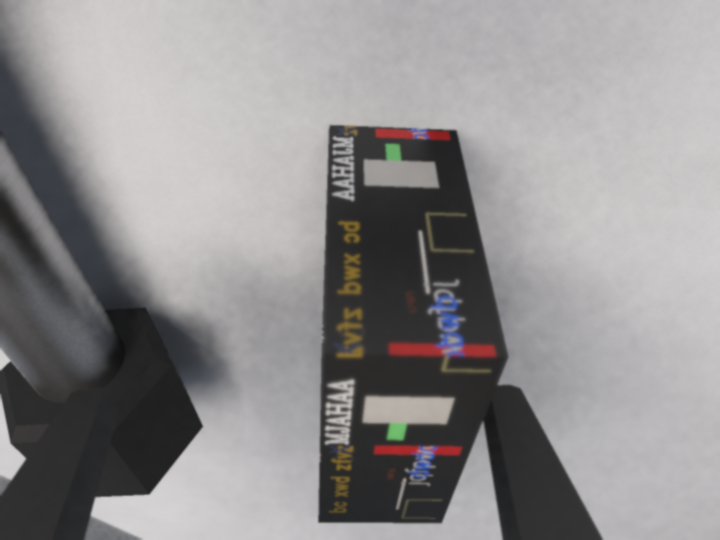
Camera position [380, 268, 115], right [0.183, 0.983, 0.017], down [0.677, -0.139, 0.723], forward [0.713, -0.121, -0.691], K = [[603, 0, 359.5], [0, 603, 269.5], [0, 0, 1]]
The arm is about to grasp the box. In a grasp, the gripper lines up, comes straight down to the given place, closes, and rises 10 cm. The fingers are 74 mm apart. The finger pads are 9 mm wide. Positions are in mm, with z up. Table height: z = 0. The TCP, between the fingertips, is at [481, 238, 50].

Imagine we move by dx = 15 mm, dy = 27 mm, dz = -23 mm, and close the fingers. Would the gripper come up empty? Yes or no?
No

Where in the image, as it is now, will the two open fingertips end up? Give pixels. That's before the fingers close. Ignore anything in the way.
[272, 334] and [583, 332]

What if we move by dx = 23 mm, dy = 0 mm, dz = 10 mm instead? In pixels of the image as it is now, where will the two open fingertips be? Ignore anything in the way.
[151, 494] and [495, 489]

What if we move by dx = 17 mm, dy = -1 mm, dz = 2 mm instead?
[142, 450] and [483, 446]
